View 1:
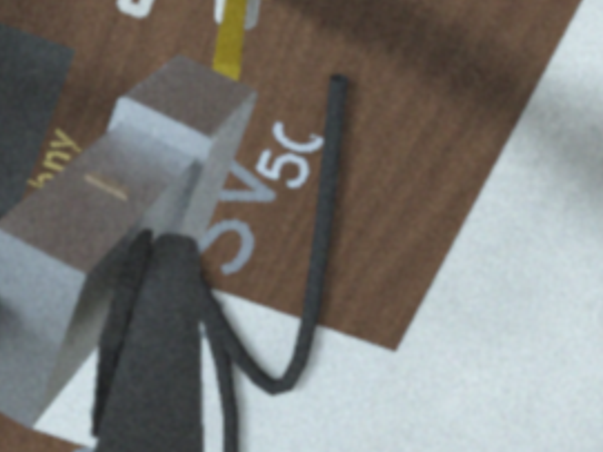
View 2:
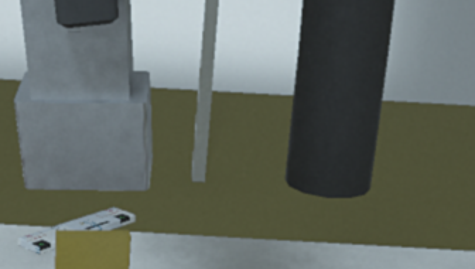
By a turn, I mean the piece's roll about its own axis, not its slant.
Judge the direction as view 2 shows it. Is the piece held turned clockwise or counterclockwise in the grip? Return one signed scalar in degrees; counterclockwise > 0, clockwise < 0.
-14

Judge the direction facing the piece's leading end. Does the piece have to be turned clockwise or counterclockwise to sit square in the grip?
Clockwise

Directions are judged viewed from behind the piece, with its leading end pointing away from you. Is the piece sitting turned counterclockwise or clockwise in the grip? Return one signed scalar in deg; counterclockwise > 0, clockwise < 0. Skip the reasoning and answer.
-14

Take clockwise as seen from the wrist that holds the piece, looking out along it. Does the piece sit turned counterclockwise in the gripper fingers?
No
